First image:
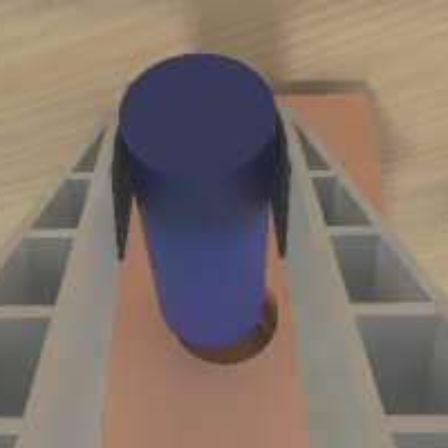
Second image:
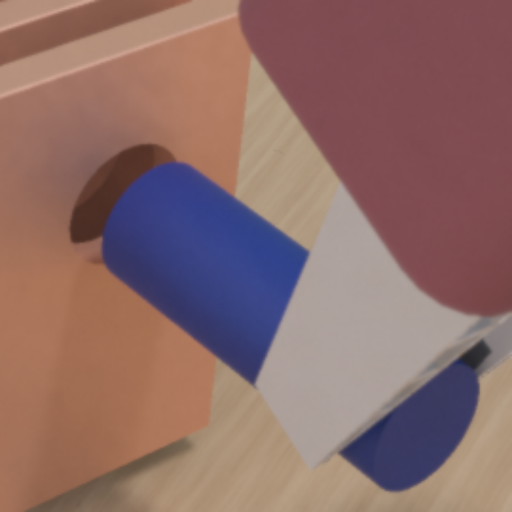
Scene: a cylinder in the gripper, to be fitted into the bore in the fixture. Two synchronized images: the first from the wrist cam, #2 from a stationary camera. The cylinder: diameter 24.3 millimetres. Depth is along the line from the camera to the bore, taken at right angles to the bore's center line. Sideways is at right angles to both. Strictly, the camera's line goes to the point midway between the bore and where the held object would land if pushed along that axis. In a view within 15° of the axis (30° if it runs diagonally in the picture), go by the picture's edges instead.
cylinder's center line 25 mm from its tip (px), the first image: (207, 245)
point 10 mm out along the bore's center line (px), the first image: (225, 294)
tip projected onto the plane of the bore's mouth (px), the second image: (138, 208)
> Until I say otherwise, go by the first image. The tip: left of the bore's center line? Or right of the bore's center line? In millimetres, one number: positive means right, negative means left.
-3.2
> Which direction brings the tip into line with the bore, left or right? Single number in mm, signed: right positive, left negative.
3.2
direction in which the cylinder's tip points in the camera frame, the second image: [-0.62, -0.44, 0.65]
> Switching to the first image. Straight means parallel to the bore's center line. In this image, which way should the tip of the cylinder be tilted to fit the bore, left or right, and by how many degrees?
Left, 2 degrees
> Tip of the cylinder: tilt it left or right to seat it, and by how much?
Left by 2°
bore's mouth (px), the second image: (125, 204)
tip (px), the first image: (210, 296)
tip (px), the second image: (153, 221)
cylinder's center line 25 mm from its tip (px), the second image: (246, 291)
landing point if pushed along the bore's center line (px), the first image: (210, 304)
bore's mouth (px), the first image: (224, 312)
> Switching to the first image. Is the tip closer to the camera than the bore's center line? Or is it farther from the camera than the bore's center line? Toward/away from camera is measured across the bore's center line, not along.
farther
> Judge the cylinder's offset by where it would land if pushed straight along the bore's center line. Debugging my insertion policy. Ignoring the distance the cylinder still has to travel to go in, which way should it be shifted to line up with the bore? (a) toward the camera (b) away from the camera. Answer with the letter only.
a
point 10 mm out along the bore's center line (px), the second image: (159, 232)
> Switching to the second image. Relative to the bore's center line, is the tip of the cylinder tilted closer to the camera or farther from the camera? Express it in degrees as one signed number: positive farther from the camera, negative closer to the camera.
-1
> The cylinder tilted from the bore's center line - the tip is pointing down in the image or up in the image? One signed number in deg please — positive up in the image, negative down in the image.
-2
